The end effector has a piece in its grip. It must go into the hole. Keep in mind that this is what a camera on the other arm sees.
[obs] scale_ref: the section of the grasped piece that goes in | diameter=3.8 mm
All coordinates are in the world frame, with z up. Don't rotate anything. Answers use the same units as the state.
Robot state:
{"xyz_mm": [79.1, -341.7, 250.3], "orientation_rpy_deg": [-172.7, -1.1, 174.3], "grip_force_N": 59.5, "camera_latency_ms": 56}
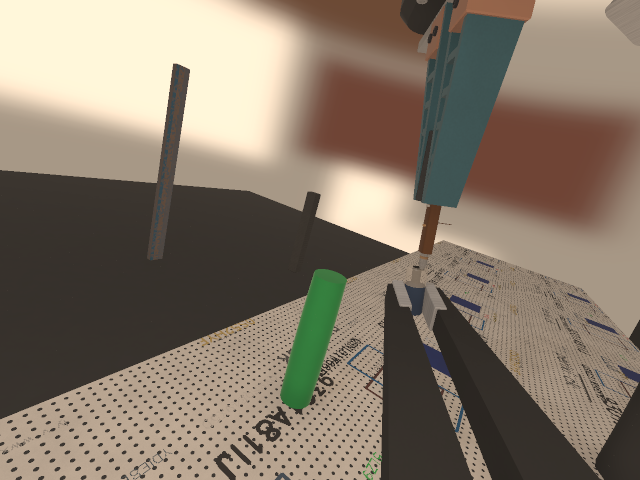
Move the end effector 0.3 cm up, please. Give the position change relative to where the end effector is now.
[0.0, 0.0, 3.0]

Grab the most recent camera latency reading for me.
56 ms
